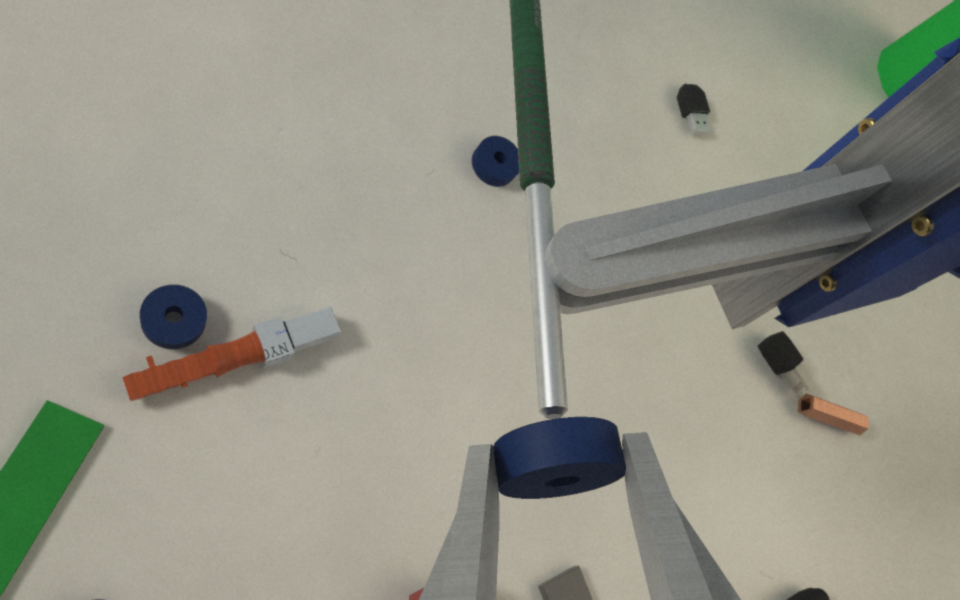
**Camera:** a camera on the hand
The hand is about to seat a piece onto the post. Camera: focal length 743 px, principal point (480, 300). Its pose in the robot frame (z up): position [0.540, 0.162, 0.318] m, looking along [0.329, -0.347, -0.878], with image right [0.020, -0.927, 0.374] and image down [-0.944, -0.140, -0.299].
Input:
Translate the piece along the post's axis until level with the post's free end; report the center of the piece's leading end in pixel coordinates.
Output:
(553, 414)
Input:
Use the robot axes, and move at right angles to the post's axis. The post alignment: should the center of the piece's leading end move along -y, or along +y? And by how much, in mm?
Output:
0.6 mm -y
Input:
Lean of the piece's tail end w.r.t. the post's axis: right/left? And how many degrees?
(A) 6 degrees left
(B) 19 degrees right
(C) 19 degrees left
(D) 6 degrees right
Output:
D
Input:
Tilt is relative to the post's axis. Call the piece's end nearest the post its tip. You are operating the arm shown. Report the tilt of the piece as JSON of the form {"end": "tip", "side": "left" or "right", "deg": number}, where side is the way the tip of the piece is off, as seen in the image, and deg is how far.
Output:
{"end": "tip", "side": "left", "deg": 6}
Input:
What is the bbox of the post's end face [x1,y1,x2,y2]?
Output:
[545, 414, 562, 419]
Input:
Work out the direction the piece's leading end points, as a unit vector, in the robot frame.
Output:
[0.98, 0.07, -0.20]
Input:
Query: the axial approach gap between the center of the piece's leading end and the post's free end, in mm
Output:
4.8
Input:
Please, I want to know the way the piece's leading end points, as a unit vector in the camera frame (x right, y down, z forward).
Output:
[-0.12, -0.87, 0.47]
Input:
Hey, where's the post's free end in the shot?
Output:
(553, 416)
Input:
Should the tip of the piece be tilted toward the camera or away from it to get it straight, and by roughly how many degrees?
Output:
Toward the camera, 2°
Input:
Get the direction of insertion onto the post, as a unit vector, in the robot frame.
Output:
[0.99, 0.00, -0.12]
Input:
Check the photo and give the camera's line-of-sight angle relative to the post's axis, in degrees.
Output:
74
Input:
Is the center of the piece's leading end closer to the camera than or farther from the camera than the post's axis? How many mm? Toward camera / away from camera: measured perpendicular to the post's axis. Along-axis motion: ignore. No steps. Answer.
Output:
1.2 mm closer
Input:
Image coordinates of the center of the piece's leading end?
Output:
(555, 438)
